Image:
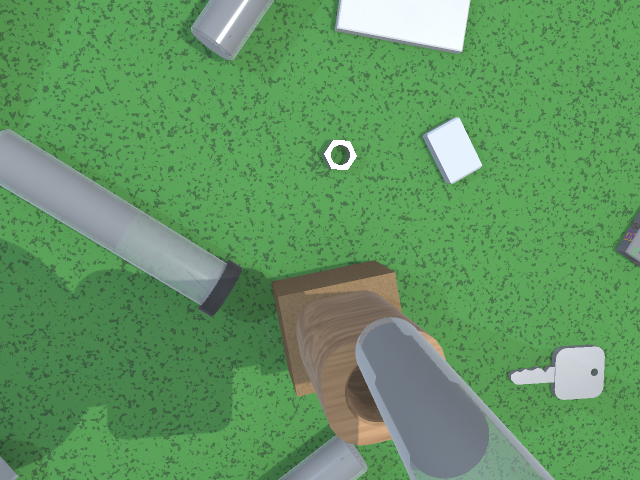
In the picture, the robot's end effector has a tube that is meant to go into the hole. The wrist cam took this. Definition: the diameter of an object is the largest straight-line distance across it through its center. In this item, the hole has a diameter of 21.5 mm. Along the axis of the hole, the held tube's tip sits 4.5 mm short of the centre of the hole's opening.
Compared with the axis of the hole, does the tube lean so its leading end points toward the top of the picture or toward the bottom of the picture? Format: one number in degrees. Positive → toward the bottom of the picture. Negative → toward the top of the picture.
-0.4
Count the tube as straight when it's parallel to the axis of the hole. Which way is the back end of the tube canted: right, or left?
It's canted left.
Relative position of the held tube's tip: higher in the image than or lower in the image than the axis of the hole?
higher
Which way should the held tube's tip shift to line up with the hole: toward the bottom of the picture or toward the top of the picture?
down
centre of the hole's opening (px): (381, 390)
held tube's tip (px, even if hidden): (389, 350)
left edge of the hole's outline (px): (347, 392)
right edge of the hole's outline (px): (414, 388)
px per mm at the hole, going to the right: 3.1
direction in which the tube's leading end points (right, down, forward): [-0.09, -0.12, 0.99]
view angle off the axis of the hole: 25.0°
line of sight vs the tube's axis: 20.5°
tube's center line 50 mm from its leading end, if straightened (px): (448, 414)
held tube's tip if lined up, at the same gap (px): (384, 395)
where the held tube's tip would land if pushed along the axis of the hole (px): (385, 345)
